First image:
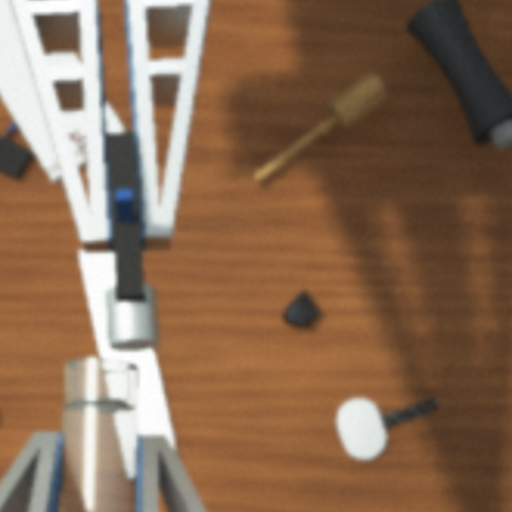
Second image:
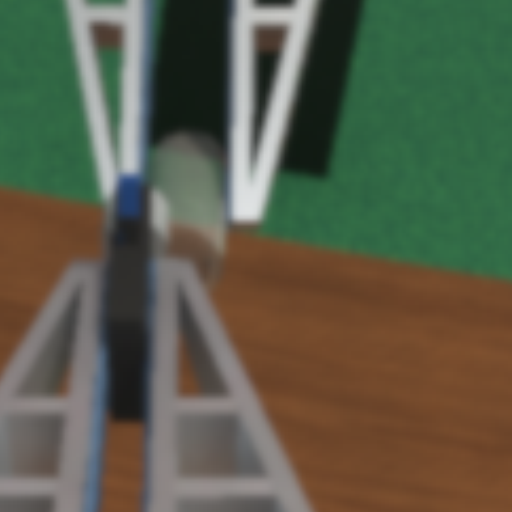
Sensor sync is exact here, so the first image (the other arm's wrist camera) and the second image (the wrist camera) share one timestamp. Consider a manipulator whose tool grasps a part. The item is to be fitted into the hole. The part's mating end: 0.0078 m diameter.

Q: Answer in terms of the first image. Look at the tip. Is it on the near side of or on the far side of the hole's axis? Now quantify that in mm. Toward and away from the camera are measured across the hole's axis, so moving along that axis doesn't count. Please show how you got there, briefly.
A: The first image: tip at (133, 346), hole at (102, 365)
The second image: tip at (135, 209), hole at (176, 265)
Let g be the gap along the axis, d the offset away from the first image's camera, and s the offset to the right in the first image
s ≈ 4.6 mm
In the first image it looks 2.9 mm out along the axis: 0.98 g - 0.19 d = 2.9
In the second image it looks -6.0 mm out along the axis: 0.52 g + 0.84 d + 0.14 s = -6.0
Solving: g = 1.3 mm, d = -8.7 mm
=> Near side, 8.7 mm

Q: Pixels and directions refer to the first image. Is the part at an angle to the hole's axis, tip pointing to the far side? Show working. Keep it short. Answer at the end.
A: Tip at (133, 346)
30 mm back along its center line: (122, 163)
If it were straight, that would be at (136, 158)
The difference has a component of 4.5 px to the far side
At about 2.47 px/mm, that's 4.5 / 2.47 = 1.8 mm
Its rear end leans asin(1.8 / 30) = 3° that way, so its tip points to the near side
=> No

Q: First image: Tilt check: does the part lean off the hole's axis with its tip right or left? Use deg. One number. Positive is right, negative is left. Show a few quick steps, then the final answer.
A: Tip at (133, 346)
30 mm back along its center line: (122, 163)
If it were straight, that would be at (136, 158)
The difference has a component of 14.1 px left
At about 6.41 px/mm, that's 14.1 / 6.41 = 2.2 mm
Its rear end leans asin(2.2 / 30) = 4° that way, so its tip points right
=> +4

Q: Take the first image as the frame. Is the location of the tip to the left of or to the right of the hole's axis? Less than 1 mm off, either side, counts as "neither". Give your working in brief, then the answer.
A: Tip at (133, 346), hole at (102, 365)
Gap along the axis ≈ 1.3 mm
Pushed straight in, it lands at (133, 354)
Its miss has a component of 30.5 px right
Scale that way ≈ 6.64 px/mm
Offset = 30.5 / 6.64 = 4.6 mm
=> Right
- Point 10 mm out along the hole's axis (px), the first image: (103, 303)
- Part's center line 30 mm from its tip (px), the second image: (128, 361)
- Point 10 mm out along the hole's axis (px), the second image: (170, 308)
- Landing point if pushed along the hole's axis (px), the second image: (136, 204)

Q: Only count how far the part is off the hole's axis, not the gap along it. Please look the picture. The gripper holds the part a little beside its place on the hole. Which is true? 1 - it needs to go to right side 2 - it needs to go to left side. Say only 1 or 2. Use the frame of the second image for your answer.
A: 1

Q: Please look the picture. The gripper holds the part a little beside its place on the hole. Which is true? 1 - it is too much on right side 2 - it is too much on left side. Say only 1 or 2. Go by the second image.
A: 2

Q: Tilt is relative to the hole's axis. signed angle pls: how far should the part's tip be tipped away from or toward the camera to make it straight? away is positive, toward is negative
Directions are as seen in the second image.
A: +3°

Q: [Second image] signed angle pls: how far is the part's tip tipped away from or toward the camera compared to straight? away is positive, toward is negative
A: -3°

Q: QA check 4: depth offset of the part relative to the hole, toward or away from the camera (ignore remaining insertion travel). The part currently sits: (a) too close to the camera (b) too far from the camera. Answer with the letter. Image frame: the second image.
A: a

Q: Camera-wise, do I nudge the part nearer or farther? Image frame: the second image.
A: farther
